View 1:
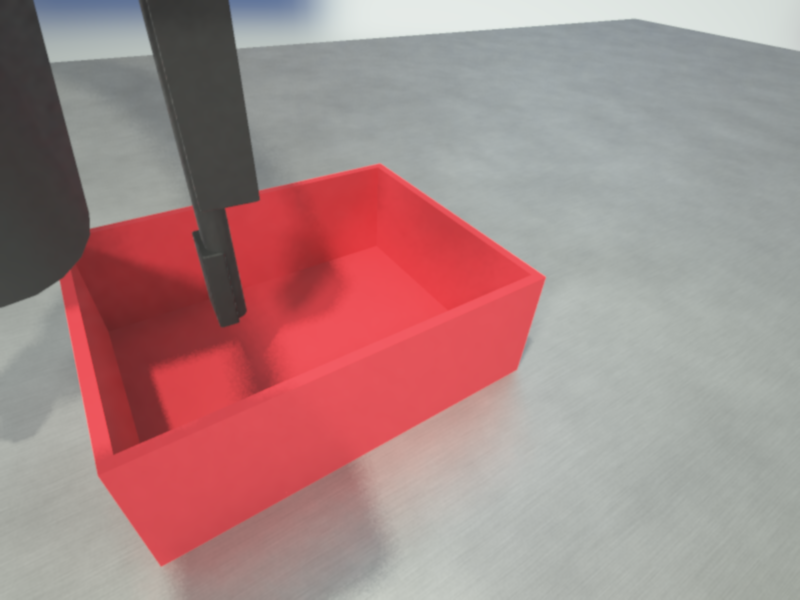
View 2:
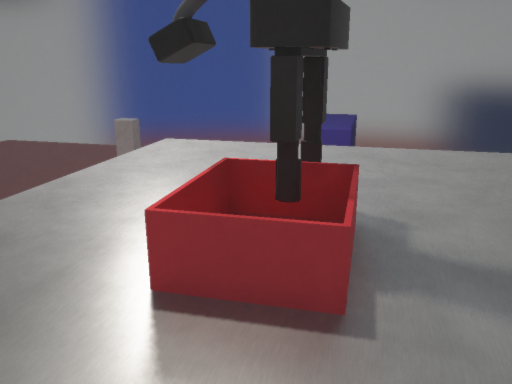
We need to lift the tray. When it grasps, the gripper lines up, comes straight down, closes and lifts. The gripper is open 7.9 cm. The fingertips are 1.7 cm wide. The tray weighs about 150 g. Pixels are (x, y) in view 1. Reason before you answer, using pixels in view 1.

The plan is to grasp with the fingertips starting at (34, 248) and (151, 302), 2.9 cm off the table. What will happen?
Way in: clear.
The fingers overlap it by 2.5 cm from their tips.
Width at the pads: 1.3 cm
Once gripped, the pads press on it about 15° from head-on.
Weight: about 150 g
Center of mass: (303, 321), 9.1 cm horizontally from the middle of where it's gripped
The pads can hold that.
Answer: It's held firmly, and lifts cleanly.
